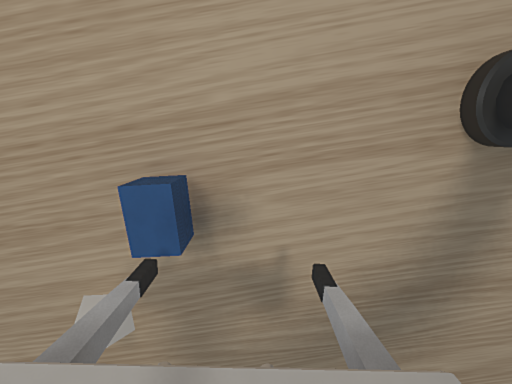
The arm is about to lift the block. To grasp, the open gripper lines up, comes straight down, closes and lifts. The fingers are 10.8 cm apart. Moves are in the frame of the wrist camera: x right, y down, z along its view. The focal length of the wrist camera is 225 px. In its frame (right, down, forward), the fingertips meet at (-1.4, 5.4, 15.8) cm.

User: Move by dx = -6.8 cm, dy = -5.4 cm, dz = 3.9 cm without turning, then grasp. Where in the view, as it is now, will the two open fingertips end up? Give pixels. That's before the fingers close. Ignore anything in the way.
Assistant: (99, 189) and (223, 193)

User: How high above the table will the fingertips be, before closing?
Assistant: 4.4 cm

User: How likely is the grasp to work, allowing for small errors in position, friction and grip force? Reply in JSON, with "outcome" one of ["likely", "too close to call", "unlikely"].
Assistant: {"outcome": "too close to call"}

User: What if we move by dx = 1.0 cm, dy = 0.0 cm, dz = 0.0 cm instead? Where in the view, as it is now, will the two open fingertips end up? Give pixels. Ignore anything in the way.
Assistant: (172, 266) and (326, 270)

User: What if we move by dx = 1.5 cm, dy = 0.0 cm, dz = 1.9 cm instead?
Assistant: (188, 258) and (325, 262)
